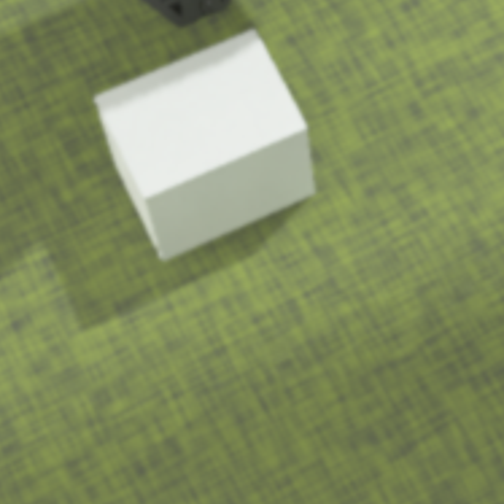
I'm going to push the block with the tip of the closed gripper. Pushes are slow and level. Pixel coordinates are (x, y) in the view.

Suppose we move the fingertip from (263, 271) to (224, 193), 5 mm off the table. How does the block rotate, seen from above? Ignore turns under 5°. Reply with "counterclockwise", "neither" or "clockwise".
neither
